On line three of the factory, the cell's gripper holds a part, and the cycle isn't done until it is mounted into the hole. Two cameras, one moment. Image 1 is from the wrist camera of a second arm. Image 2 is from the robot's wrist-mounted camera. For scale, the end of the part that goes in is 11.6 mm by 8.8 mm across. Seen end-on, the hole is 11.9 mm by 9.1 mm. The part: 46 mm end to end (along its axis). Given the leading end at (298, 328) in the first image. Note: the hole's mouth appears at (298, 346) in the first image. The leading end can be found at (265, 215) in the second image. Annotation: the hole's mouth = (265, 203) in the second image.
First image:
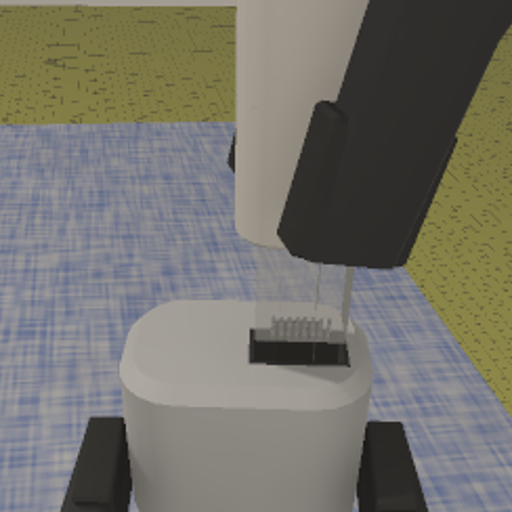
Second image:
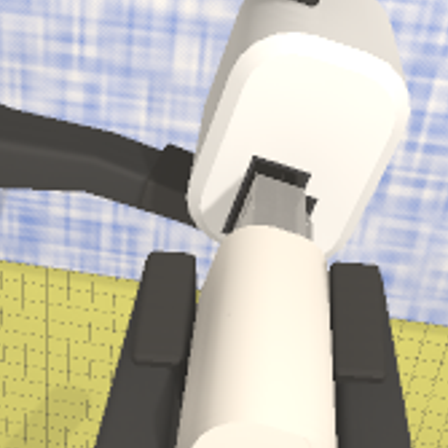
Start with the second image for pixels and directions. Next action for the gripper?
It's lined up and straight, so push it straight in.
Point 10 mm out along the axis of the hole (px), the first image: (302, 283)
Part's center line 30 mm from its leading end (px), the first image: (315, 99)
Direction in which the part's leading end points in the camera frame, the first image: [0.02, 0.80, 0.60]
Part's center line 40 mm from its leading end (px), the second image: (252, 444)
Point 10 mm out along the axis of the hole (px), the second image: (263, 245)
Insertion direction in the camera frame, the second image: [0.12, -0.49, 0.87]
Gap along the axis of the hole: 0.3 cm
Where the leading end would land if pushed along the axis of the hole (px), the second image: (266, 203)
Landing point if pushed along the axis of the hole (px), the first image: (297, 346)

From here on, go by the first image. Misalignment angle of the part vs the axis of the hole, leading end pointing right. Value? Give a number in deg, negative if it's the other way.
0
